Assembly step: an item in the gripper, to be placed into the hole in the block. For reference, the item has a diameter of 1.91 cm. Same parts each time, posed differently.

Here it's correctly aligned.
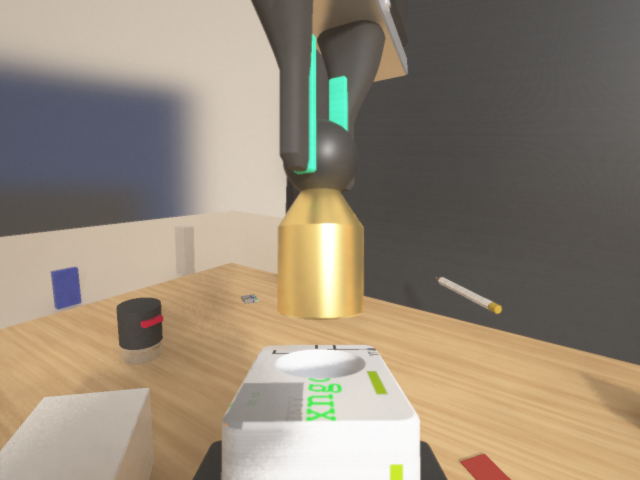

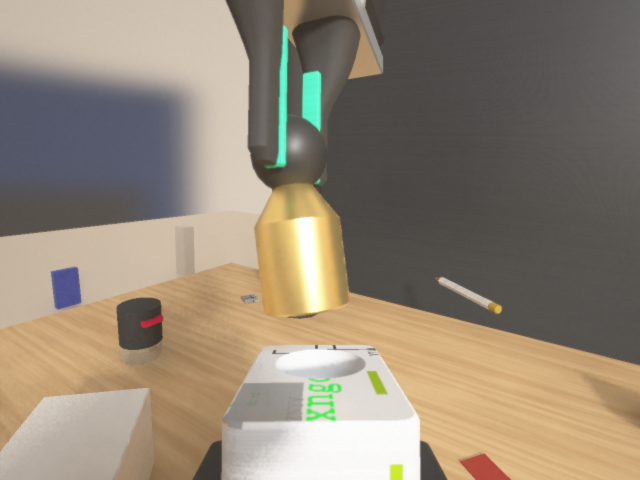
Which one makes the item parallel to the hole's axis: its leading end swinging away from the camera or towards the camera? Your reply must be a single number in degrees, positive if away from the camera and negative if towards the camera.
0
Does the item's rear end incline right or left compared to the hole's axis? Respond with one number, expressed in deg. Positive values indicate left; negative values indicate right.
7
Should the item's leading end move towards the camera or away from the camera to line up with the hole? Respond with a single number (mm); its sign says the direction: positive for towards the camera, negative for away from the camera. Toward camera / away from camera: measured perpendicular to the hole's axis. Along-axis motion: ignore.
-0.5
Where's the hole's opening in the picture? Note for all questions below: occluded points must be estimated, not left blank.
(320, 362)

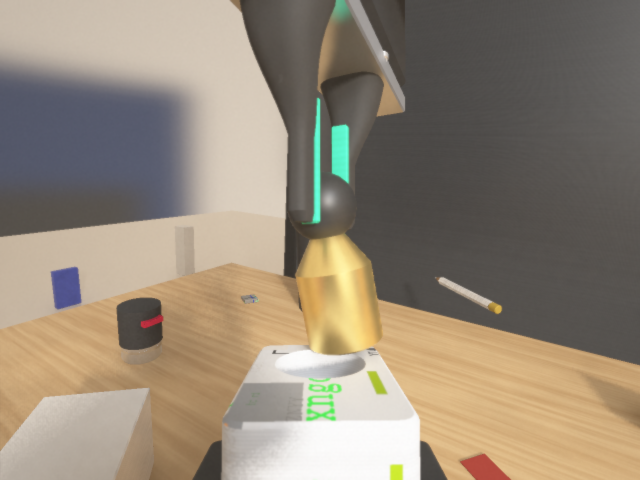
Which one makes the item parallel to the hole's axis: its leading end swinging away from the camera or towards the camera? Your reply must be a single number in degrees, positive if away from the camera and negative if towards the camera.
-7
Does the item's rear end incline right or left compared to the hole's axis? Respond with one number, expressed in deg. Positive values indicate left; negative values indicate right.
10
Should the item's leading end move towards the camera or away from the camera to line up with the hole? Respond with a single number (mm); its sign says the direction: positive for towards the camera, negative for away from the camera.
11.7
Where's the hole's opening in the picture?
(320, 362)

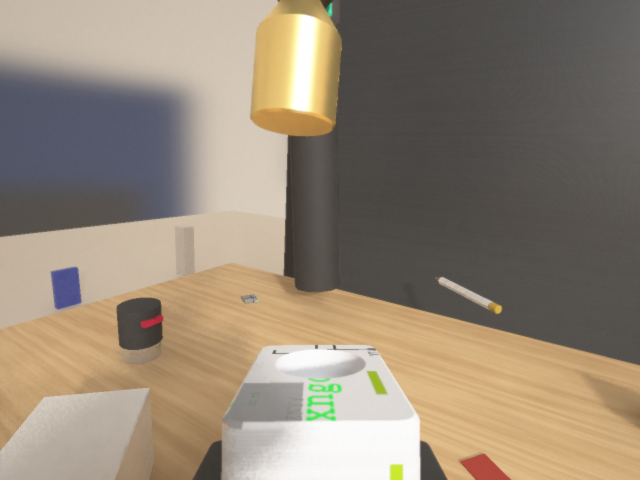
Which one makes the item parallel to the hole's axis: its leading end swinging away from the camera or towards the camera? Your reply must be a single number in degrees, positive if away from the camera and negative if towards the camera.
-4
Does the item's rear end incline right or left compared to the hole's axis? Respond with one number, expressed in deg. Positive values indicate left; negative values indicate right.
-4
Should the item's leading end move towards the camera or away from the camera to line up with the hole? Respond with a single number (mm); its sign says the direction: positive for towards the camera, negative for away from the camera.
-0.1
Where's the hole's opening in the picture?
(320, 362)

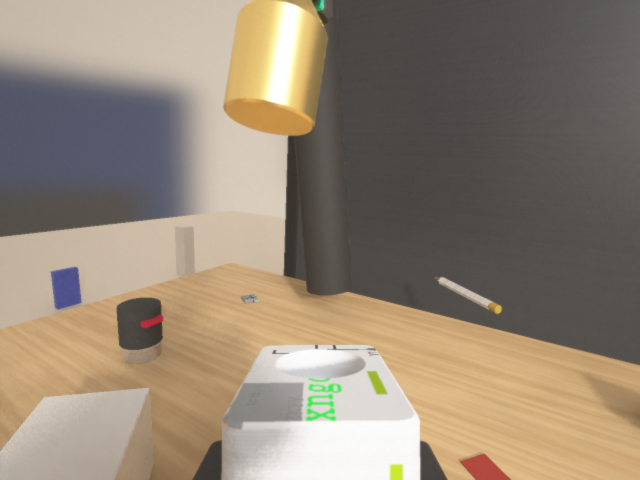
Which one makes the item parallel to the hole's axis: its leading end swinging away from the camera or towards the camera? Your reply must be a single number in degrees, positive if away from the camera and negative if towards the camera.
-2
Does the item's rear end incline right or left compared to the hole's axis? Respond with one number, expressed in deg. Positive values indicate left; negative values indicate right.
-8
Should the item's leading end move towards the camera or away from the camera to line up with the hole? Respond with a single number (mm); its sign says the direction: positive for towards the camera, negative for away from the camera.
-5.1
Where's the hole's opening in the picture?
(320, 362)
